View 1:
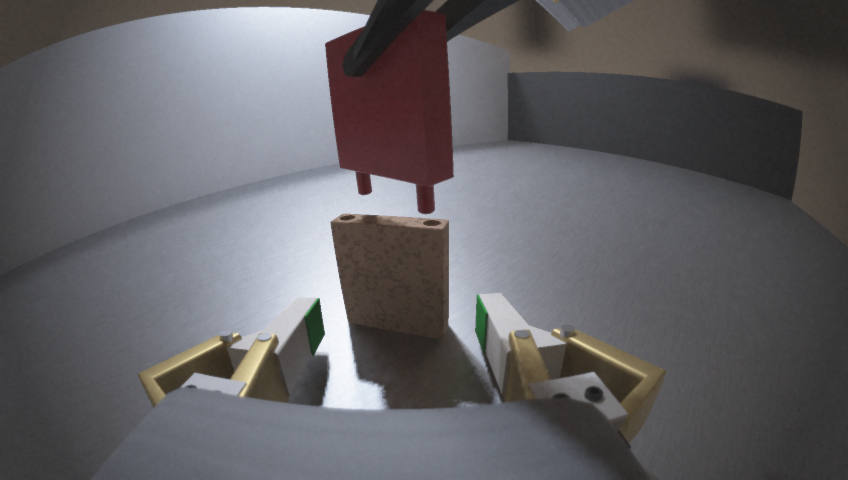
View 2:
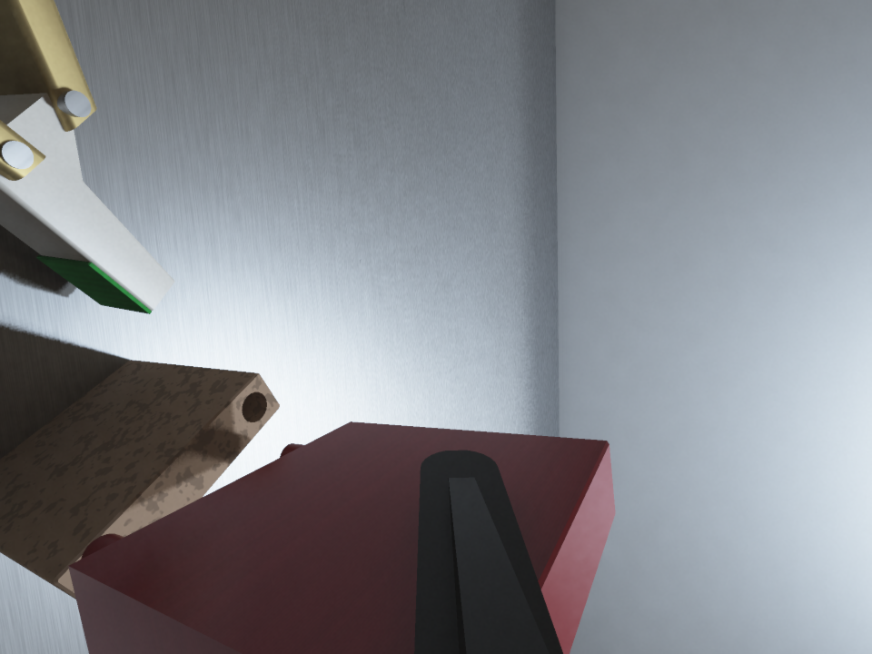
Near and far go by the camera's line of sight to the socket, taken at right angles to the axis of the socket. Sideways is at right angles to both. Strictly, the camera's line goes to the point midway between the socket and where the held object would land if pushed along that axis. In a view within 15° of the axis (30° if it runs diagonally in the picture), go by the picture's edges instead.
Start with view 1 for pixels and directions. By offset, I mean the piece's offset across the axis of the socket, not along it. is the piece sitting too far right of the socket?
yes
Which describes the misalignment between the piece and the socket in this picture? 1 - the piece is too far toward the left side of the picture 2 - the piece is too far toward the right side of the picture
2
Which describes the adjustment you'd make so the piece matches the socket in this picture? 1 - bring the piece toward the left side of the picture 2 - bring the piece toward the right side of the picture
1
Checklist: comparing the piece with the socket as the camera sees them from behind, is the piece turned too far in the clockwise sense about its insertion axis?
Yes
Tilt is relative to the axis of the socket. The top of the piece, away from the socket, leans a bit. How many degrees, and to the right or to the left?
2° to the left
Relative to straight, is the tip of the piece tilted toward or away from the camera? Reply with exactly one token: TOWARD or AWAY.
AWAY
